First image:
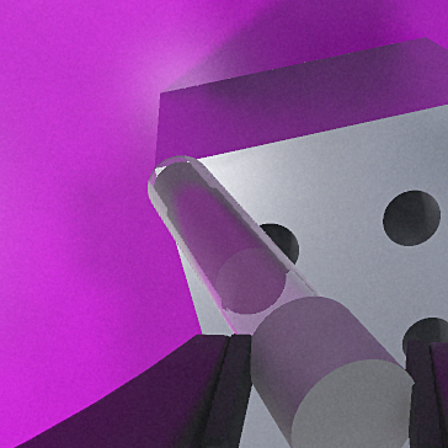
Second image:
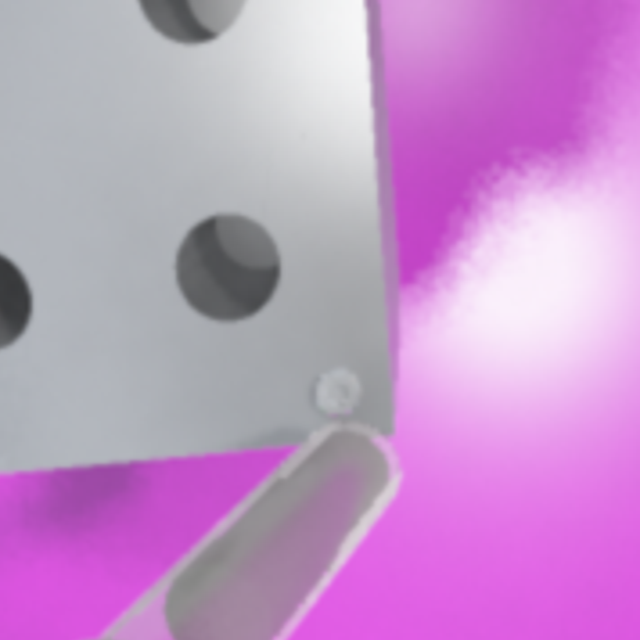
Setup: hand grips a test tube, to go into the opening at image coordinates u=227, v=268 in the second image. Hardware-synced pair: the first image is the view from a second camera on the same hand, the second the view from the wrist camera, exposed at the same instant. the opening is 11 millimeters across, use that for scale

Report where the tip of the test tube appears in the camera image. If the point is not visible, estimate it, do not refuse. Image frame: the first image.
(179, 185)
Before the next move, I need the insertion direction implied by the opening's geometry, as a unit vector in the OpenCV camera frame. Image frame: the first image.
[-0.18, -0.44, 0.88]
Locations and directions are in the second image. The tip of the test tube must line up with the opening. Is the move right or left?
Left
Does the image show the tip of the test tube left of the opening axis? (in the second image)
No
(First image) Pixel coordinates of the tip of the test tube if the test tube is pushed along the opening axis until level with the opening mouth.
(178, 165)
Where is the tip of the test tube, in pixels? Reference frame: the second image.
(351, 467)
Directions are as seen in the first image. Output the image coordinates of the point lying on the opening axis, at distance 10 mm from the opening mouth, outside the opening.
(275, 274)
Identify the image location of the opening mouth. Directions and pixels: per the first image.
(269, 251)
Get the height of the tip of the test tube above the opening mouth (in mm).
10.6 mm
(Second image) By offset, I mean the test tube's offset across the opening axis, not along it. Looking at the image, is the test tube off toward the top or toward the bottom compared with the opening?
It's off toward the bottom of the image.
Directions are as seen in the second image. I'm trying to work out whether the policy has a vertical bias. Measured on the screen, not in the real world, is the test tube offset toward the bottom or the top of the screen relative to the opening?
Bottom
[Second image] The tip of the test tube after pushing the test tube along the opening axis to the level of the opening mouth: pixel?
(356, 436)
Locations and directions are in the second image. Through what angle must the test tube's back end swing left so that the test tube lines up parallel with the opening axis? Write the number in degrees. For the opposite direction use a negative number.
-13
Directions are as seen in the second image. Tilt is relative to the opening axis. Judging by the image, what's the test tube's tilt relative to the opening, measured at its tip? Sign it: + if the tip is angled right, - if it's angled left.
13°
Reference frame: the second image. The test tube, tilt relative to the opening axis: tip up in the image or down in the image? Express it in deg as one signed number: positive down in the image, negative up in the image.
0
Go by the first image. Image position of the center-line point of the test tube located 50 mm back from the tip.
(284, 325)
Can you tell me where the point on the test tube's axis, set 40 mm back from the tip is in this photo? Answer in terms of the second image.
(208, 626)
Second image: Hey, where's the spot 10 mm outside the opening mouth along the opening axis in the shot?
(213, 287)
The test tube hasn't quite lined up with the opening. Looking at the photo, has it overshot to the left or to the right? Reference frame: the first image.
It has overshot to the left.
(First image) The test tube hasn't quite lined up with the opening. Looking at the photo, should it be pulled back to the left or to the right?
It should be pulled back to the right.
